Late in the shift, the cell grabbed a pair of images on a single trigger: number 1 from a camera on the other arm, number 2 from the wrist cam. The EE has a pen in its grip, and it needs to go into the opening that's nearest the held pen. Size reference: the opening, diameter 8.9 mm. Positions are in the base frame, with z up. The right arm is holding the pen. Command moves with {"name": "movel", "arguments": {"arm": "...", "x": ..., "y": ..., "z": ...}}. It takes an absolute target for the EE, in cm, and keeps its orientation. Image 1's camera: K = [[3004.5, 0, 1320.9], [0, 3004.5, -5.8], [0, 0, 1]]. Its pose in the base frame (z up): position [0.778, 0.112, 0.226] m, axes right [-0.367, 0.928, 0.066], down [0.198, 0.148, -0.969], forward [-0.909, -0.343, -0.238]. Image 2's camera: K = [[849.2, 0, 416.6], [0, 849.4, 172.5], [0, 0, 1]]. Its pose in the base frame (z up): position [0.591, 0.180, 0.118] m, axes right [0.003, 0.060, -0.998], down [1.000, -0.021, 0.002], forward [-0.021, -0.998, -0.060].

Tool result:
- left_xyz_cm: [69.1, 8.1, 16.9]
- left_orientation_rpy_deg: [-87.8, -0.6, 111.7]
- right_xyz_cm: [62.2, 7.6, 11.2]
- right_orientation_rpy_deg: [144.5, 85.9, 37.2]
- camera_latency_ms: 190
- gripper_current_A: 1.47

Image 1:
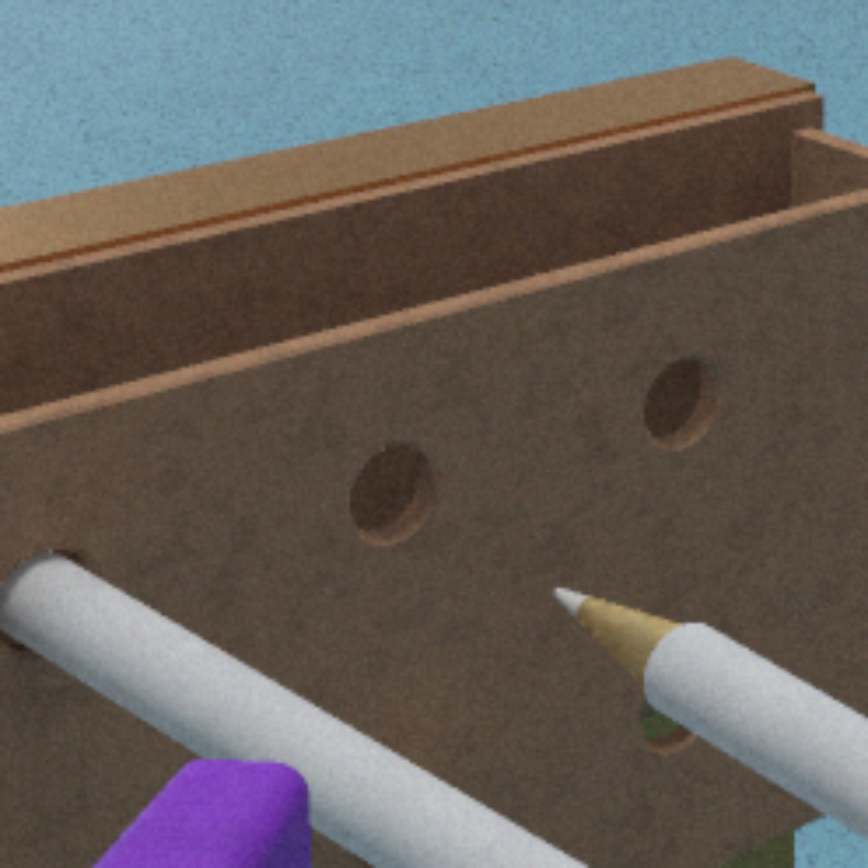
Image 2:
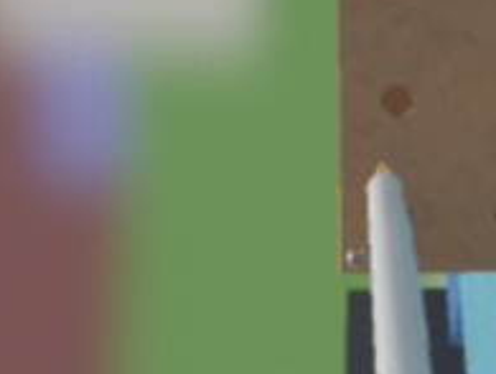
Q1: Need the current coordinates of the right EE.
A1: [62.2, 7.6, 11.2]
